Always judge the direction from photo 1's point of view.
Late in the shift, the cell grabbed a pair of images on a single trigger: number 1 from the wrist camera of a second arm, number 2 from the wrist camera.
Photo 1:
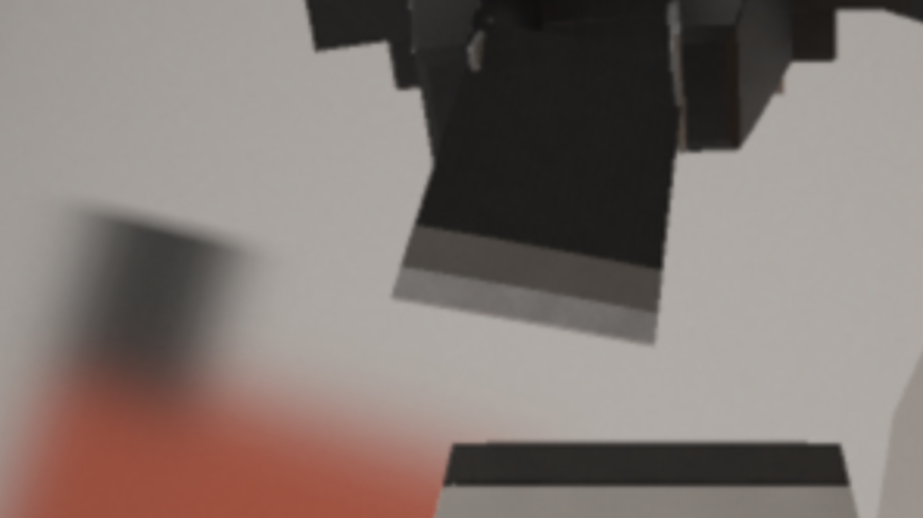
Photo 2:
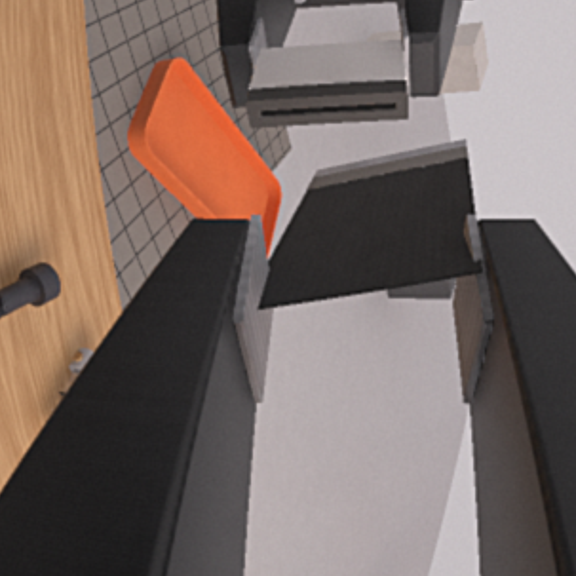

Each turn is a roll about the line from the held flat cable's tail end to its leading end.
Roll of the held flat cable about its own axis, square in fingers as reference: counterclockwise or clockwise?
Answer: clockwise
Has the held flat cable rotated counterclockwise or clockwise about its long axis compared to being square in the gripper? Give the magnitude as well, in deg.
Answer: 15° clockwise
